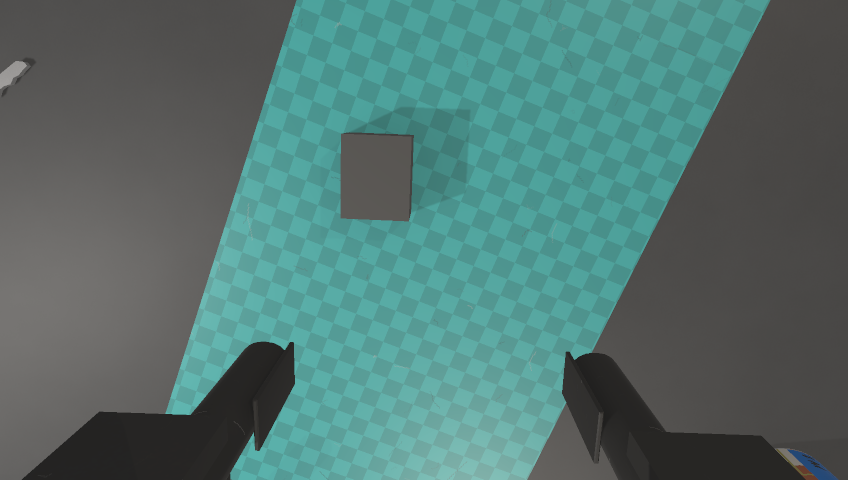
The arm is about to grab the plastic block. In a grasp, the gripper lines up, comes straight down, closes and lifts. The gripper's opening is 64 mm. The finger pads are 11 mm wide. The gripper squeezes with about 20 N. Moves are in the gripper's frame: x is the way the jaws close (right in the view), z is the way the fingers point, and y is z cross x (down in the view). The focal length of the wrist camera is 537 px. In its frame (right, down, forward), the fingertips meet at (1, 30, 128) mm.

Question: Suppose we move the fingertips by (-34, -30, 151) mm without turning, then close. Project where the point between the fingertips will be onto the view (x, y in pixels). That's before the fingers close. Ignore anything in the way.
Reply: (366, 172)

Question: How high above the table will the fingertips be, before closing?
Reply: 15 mm

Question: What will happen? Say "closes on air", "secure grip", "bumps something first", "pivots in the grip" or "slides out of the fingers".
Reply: secure grip
